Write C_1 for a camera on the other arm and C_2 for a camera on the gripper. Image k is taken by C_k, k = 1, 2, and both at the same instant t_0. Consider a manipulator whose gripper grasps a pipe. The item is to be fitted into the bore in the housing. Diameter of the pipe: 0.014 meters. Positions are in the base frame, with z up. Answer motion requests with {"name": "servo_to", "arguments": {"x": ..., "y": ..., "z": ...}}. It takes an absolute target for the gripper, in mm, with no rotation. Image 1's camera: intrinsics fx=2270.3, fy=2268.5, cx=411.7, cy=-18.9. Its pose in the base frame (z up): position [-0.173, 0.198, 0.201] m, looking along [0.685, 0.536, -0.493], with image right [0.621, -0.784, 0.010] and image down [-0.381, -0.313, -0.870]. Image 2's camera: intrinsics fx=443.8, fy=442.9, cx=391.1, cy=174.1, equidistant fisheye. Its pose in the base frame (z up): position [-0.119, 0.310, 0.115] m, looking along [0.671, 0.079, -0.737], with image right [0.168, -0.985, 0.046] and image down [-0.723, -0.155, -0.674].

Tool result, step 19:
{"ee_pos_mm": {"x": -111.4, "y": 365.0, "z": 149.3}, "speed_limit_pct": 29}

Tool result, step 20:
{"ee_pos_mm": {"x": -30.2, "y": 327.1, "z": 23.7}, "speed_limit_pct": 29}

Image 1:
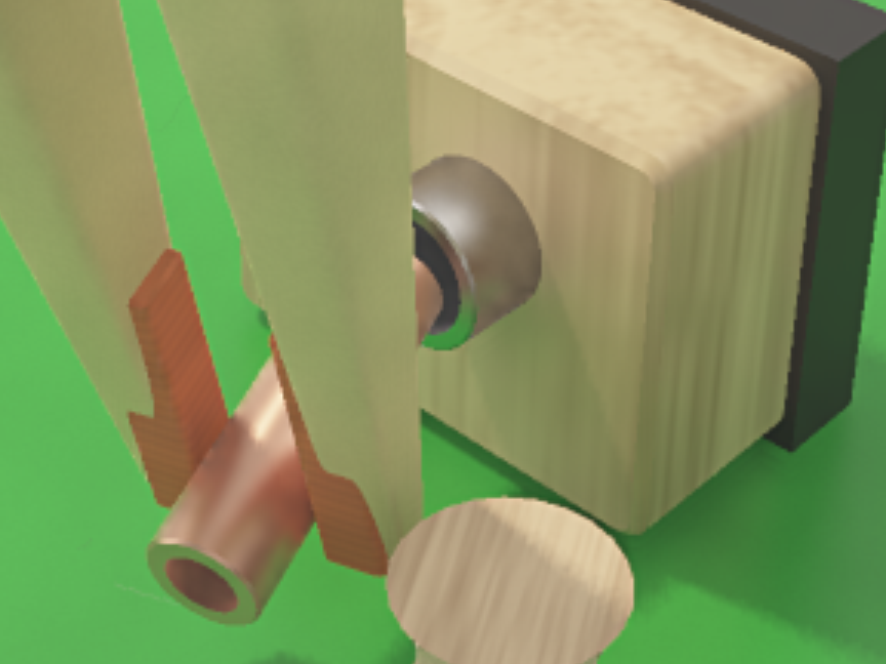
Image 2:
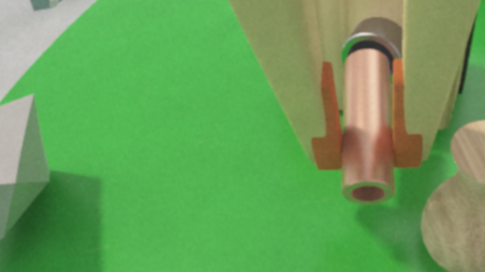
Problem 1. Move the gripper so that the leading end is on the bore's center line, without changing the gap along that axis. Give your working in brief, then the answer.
Now at {"x": -30.2, "y": 327.1, "z": 23.7}
Move by {"x": 0.0, "y": 0.0, "z": -1.0}
x: -30.2 + 0.0 = -30.2
y: 327.1 + 0.0 = 327.1
z: 23.7 - 1.0 = 22.7
=> {"name": "servo_to", "arguments": {"x": -30.2, "y": 327.1, "z": 22.7}}
